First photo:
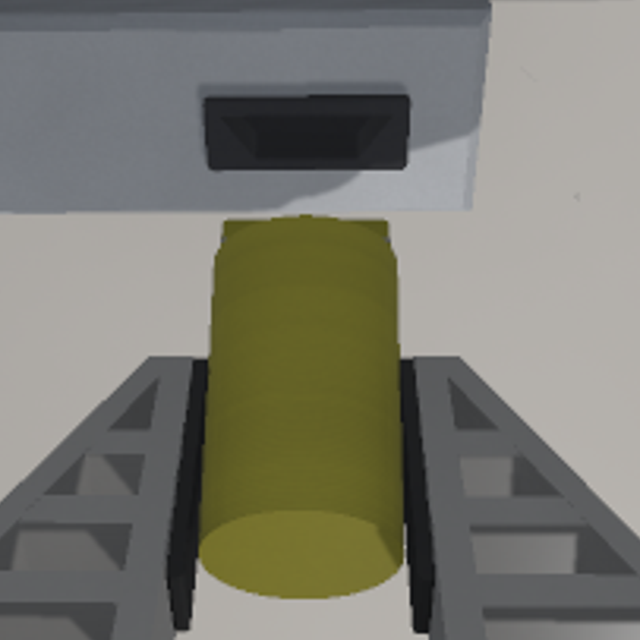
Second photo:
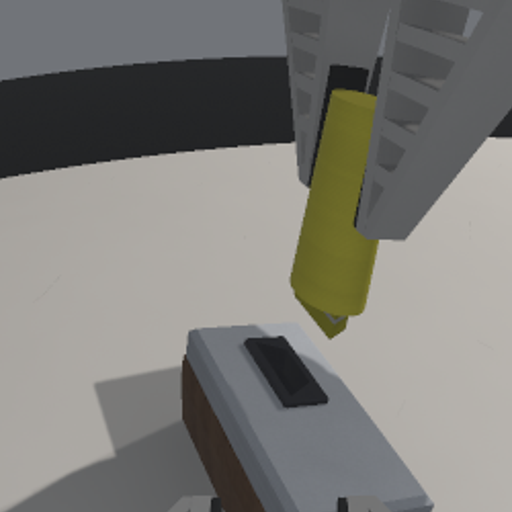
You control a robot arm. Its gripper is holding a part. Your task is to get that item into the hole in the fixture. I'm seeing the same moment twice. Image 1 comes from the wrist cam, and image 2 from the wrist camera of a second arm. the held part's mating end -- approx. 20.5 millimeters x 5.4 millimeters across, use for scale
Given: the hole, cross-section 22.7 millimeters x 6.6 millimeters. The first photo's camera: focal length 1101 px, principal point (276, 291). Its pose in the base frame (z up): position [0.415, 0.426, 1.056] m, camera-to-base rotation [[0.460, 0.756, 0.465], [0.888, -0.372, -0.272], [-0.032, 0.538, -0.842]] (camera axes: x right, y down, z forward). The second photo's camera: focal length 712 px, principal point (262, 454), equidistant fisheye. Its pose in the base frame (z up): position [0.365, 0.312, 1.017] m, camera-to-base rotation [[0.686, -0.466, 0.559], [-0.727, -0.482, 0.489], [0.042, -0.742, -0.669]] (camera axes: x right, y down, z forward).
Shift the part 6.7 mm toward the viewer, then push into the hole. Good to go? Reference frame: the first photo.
Yes. It's already straight, so go ahead.
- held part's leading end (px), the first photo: (305, 236)
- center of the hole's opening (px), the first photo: (306, 137)
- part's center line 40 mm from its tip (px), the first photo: (302, 476)
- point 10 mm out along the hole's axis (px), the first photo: (305, 178)
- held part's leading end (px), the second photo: (321, 316)
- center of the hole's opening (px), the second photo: (285, 366)
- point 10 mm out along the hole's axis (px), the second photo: (292, 329)
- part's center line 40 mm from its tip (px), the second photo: (358, 146)
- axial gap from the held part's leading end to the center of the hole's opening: 12.9 mm
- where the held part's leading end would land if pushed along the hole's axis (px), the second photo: (311, 364)
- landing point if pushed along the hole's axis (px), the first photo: (306, 180)
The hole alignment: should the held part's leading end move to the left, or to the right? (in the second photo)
left
